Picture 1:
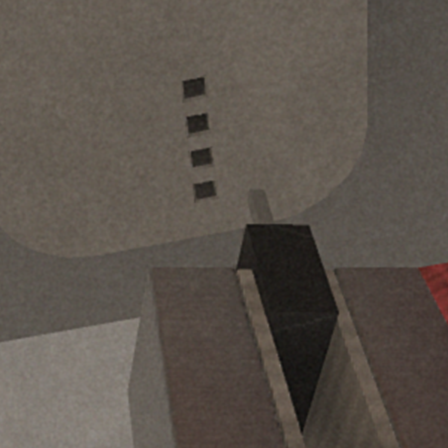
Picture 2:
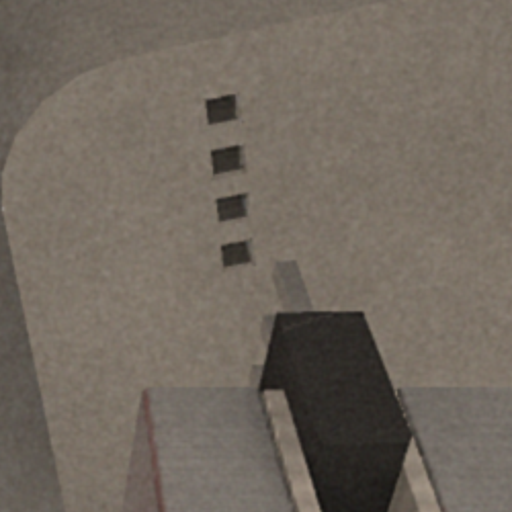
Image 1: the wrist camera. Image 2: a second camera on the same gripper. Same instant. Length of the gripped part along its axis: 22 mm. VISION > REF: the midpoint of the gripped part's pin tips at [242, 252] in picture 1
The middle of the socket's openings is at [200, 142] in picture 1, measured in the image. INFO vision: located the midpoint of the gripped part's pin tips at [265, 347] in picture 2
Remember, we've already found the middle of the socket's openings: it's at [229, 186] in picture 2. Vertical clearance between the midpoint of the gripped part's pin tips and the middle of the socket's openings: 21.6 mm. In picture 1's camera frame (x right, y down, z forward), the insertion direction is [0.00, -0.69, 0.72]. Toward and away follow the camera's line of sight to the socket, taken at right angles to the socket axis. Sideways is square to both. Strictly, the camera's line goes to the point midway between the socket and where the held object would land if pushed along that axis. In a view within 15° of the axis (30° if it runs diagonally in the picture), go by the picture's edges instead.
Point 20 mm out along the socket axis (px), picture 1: [230, 247]
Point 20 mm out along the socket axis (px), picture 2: [273, 329]
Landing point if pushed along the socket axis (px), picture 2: [218, 191]
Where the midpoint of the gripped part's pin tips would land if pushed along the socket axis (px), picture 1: [208, 138]
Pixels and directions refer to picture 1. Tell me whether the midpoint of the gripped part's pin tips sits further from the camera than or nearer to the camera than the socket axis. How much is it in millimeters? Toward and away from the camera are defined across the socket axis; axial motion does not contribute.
Nearer, 0.2 mm
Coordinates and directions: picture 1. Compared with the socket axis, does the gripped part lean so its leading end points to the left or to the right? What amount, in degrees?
Right, 1°
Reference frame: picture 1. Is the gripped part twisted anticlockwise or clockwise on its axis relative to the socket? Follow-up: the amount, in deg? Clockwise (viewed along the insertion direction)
Clockwise, 14°
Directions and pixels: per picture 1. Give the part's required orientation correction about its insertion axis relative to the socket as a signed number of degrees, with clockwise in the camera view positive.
-14°
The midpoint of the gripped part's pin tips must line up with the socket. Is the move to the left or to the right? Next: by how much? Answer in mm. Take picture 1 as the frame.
Left, 1.0 mm
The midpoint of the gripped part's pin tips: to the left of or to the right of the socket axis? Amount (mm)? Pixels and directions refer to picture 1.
Right, 1.0 mm
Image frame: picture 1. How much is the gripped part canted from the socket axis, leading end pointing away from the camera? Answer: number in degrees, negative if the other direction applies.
1
